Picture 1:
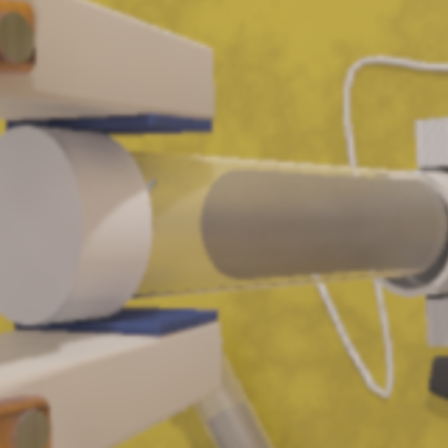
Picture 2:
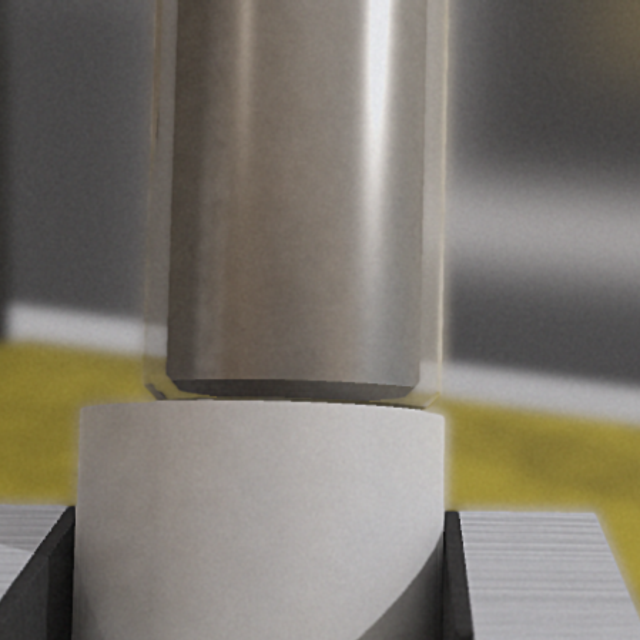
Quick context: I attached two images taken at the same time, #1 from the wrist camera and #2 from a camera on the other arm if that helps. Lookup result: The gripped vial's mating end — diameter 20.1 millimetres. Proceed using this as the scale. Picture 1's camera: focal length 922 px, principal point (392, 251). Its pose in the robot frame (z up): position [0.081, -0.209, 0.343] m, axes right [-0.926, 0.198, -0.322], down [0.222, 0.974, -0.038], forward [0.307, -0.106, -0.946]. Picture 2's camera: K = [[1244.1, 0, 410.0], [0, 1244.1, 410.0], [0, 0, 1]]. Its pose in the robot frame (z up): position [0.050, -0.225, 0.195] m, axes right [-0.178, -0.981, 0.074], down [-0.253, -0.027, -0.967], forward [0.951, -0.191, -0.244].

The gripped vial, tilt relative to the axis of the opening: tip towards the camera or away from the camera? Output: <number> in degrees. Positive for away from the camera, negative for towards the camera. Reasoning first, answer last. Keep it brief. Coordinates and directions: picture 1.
If it were straight, the gripped vial would be seen about 36° from end-on
It's seen about 35° from end-on
Its tail end leans 36 - 35 = 1° towards the camera, so its tip points away from the camera
=> 1
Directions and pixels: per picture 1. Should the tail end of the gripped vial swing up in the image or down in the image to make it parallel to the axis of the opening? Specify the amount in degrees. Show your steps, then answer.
Tip at (406, 223)
50 mm back along its center line: (215, 224)
If it were straight, that would be at (211, 227)
The difference has a component of 2.2 px up in the image
At about 6.68 px/mm, that's 2.2 / 6.68 = 0.3 mm
Its tail end leans asin(0.3 / 50) = 0° that way
=> 0°
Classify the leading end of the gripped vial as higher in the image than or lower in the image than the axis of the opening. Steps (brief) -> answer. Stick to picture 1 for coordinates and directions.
Tip at (406, 223), opening at (407, 233)
Gap along the axis ≈ 0.6 mm
Pushed straight in, it lands at (408, 223)
Its miss has a component of 10.0 px up in the image
Scale that way ≈ 5.16 px/mm
Offset = 10.0 / 5.16 = 1.9 mm
=> higher
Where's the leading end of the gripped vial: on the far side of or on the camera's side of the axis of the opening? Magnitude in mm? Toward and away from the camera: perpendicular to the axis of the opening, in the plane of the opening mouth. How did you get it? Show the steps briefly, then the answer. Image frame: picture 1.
Picture 1: tip at (406, 223), opening at (407, 233)
Picture 2: tip at (293, 405), opening at (265, 414)
Let g be the gap along the axis, d the offset away from picture 1's camera, and s the offset downward in picture 1
s ≈ -1.9 mm
In picture 1 it looks 0.1 mm out along the axis: 0.58 g + 0.81 d + 0.01 s = 0.1
In picture 2 it looks 0.6 mm out along the axis: 1.0 g - 0.06 d - 0.01 s = 0.6
Solving: g = 0.6 mm, d = -0.3 mm
=> camera's side, 0.3 mm
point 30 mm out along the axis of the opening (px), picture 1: (303, 237)
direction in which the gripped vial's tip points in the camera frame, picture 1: [0.59, -0.03, 0.81]
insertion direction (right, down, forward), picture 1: [0.60, -0.03, 0.80]
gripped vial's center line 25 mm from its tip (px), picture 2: (302, 41)
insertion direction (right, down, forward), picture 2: [-0.01, 1.00, -0.07]
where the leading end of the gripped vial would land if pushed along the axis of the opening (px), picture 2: (293, 414)
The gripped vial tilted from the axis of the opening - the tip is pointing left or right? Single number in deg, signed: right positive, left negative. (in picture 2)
0
